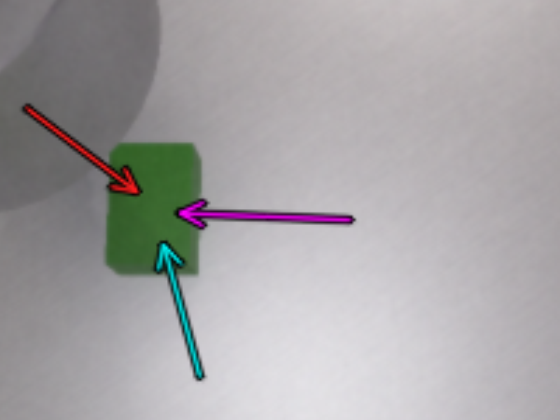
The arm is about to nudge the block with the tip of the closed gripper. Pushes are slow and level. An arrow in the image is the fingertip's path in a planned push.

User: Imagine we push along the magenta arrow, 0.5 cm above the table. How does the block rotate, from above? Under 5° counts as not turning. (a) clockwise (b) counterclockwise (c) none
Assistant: c
